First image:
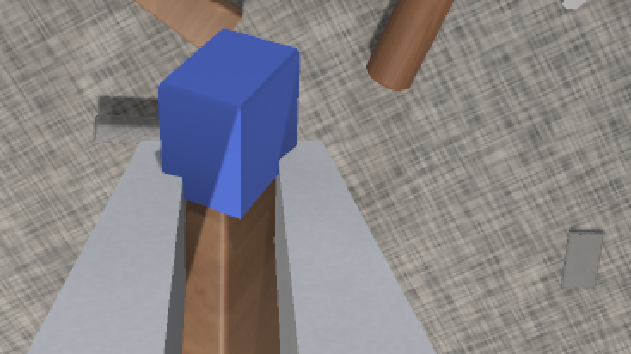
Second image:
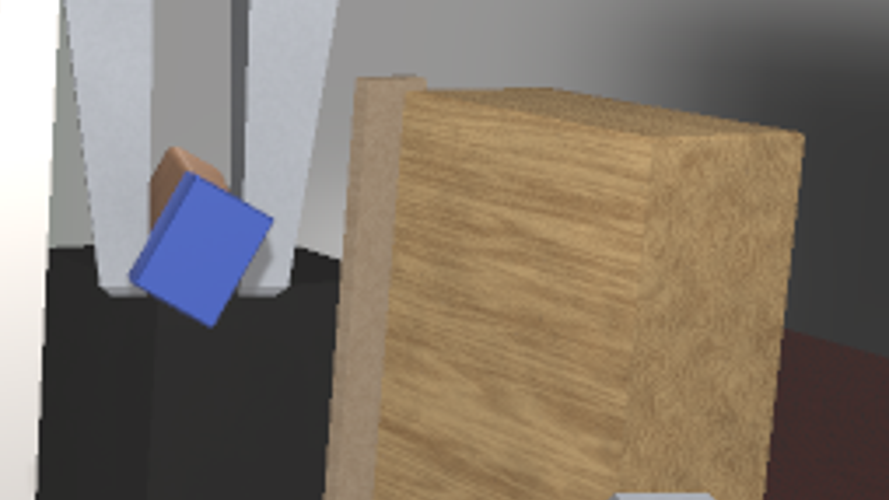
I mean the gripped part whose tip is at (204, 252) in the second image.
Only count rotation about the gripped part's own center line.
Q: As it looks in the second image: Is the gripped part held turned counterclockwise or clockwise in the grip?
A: clockwise
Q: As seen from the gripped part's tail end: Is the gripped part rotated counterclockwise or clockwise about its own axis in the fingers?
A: counterclockwise
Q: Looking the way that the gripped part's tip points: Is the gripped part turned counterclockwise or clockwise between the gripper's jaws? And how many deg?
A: 29° counterclockwise
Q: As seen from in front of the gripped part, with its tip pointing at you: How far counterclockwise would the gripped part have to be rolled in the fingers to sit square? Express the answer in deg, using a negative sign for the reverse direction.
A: 29
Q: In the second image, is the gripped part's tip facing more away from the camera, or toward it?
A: toward
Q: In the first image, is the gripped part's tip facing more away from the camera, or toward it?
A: toward
